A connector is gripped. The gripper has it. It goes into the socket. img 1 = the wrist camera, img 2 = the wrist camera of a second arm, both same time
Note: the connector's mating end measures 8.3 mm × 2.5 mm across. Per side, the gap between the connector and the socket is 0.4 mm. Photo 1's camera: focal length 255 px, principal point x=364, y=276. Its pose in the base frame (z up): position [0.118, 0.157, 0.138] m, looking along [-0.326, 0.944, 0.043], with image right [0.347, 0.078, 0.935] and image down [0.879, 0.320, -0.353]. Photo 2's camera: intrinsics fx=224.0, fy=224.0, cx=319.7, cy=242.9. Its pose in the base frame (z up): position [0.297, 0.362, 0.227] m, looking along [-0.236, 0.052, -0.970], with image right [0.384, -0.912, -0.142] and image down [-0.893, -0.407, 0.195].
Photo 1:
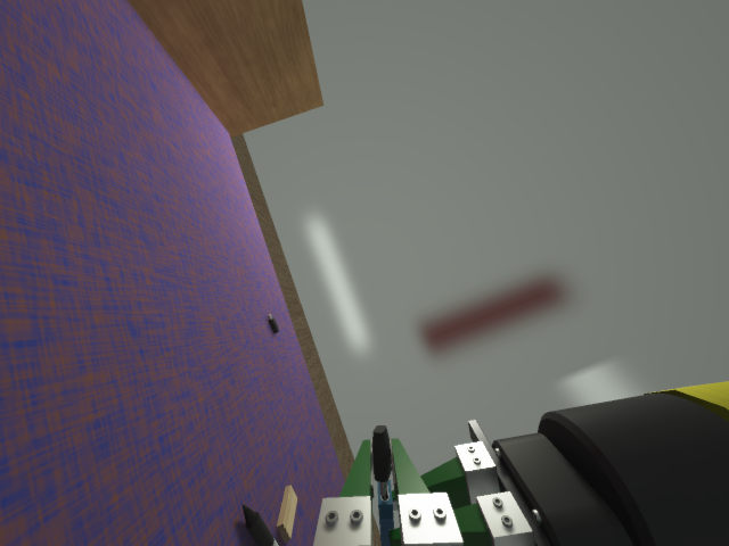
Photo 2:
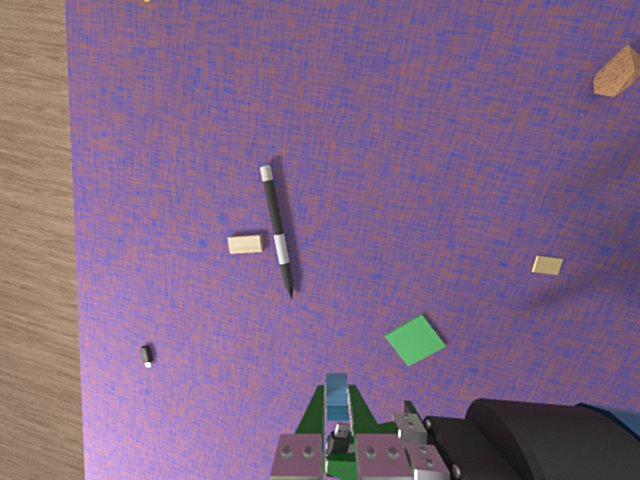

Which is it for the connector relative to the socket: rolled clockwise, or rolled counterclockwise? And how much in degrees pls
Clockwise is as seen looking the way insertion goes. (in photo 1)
15° clockwise
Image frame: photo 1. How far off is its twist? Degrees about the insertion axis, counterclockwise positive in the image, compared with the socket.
-15
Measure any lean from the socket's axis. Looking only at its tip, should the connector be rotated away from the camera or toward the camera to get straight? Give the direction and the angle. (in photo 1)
Away from the camera, 18°
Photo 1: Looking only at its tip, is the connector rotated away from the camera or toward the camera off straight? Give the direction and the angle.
Toward the camera, 18°
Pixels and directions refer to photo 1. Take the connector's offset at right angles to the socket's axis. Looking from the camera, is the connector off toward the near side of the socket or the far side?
Near side
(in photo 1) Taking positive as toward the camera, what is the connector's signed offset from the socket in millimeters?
+3.3 mm
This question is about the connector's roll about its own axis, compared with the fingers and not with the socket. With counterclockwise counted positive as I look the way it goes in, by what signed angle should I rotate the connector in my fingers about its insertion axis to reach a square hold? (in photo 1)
15°
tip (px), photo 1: x=384, y=490
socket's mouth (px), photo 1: x=384, y=491
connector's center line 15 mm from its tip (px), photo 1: x=382, y=457
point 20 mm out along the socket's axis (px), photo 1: x=382, y=456
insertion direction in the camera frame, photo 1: [0.07, 0.99, 0.13]
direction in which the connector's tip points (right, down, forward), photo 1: [0.07, 0.98, -0.18]
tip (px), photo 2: x=343, y=424
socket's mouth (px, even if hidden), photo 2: x=337, y=417
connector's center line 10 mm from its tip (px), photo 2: x=339, y=440
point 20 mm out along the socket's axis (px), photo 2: x=339, y=452
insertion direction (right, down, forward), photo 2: [-0.04, -0.99, 0.10]
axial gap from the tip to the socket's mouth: 4.0 mm
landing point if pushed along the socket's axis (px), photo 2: x=343, y=416
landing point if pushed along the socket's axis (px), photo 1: x=384, y=498
